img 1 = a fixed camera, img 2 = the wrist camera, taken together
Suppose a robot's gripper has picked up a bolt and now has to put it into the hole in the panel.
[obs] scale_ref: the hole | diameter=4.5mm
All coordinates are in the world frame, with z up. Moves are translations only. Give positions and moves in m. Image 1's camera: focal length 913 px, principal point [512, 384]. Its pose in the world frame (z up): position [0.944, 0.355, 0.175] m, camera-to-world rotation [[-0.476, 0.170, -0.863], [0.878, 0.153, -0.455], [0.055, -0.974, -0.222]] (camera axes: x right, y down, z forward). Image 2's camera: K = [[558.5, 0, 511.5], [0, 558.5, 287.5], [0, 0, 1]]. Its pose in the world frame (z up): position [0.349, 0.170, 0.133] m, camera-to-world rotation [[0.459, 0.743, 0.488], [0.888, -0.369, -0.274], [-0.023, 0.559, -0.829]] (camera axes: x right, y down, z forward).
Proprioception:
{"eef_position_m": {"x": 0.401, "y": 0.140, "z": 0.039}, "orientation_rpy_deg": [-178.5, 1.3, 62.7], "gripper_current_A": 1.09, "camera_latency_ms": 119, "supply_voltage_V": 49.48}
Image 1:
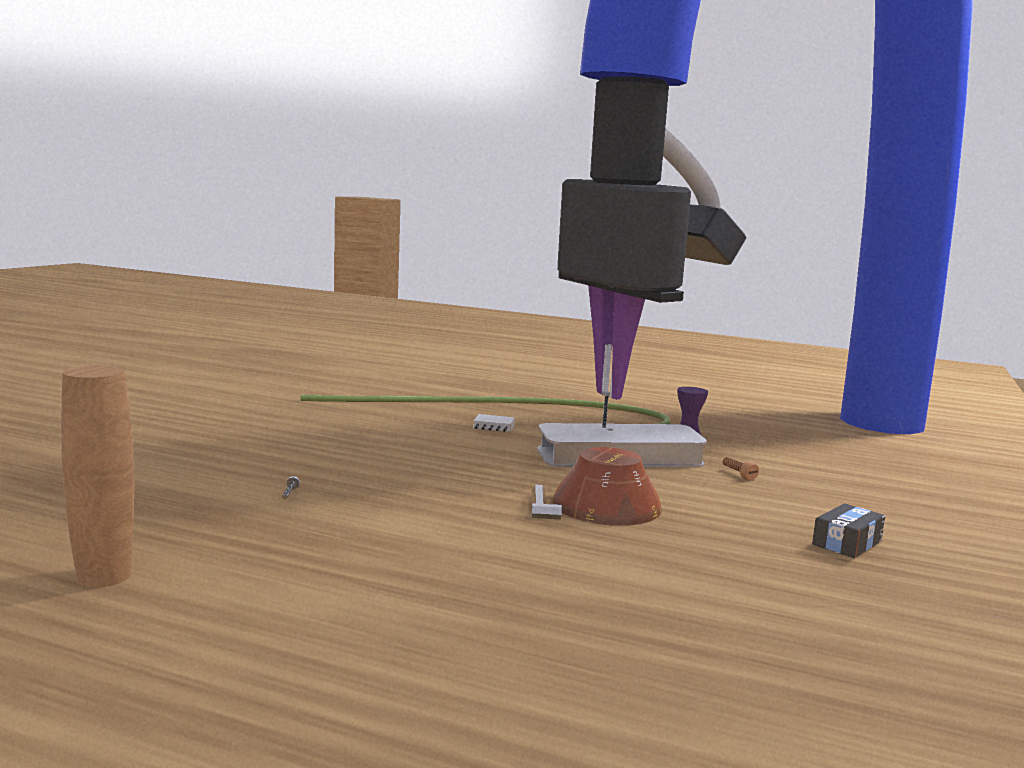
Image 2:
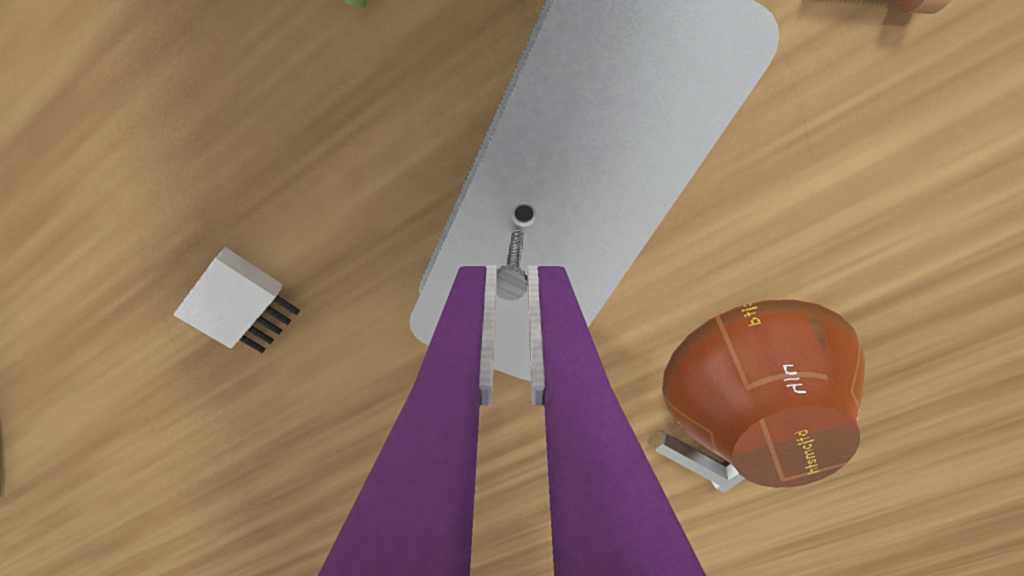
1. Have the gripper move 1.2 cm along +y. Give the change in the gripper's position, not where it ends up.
{"x": 0.000, "y": 0.012, "z": 0.000}
